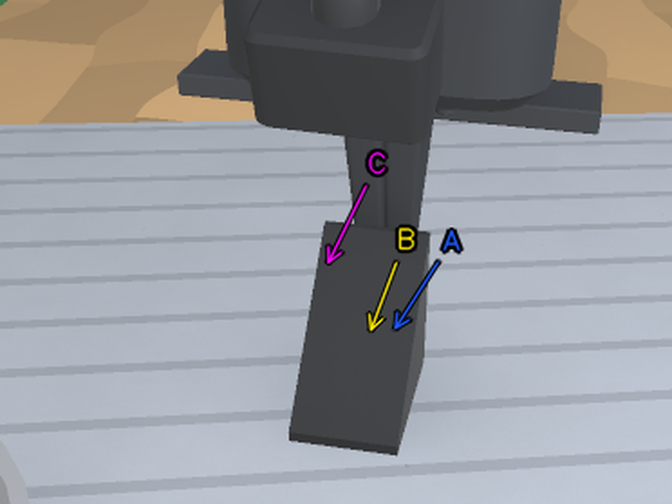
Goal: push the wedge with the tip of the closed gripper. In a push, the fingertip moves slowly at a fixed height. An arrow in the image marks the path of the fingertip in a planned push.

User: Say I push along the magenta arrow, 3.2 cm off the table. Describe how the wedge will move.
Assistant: It slides, and turns counterclockwise by about 10° (seen from above).
